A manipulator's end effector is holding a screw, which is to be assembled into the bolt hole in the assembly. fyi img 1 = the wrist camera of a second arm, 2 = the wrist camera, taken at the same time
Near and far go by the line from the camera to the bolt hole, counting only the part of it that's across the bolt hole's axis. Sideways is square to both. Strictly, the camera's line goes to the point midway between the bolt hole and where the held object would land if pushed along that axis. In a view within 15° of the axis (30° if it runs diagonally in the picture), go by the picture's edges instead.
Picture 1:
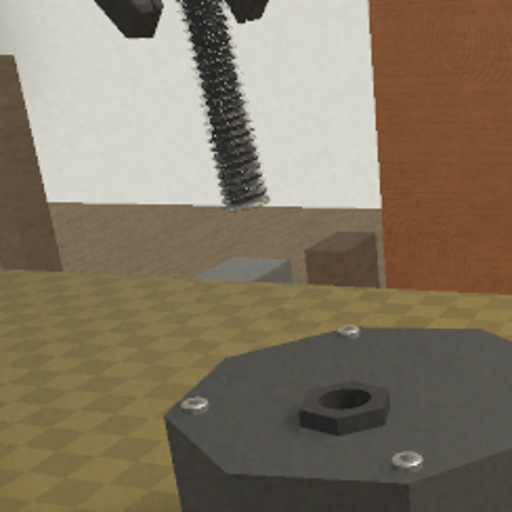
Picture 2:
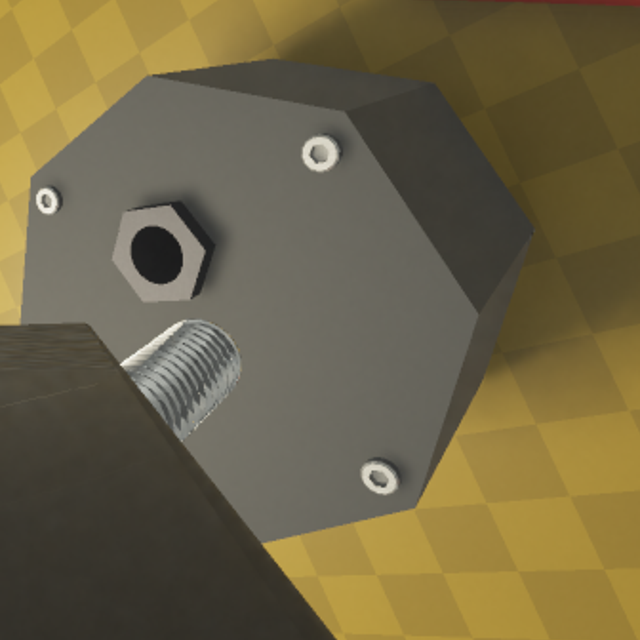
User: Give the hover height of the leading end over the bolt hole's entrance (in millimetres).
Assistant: 41 mm
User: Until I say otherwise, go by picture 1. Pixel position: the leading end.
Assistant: [246, 206]
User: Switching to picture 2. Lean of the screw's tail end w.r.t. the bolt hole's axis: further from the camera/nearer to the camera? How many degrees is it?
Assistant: Nearer, 6 degrees
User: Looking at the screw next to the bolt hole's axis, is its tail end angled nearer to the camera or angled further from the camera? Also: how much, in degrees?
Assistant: Nearer, 6 degrees
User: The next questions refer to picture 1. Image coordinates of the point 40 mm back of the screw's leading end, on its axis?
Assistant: [206, 19]
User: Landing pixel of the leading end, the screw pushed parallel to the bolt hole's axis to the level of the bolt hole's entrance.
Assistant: [268, 367]
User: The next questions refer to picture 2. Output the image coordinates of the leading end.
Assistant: [202, 357]
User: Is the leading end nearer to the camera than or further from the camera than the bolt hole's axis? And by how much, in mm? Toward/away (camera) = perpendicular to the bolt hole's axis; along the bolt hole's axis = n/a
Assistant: Nearer, 26 mm
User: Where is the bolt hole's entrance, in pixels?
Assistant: [156, 255]
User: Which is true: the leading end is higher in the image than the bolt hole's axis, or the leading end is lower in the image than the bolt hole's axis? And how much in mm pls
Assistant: Lower, 19 mm
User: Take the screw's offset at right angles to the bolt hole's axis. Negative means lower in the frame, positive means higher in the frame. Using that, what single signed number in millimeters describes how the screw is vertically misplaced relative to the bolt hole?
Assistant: -19 mm
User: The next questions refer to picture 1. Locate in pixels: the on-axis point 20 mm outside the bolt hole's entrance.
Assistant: [337, 316]
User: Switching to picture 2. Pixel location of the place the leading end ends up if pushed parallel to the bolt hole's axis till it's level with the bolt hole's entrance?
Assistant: [308, 279]
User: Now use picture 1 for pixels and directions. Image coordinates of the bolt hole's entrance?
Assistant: [344, 398]
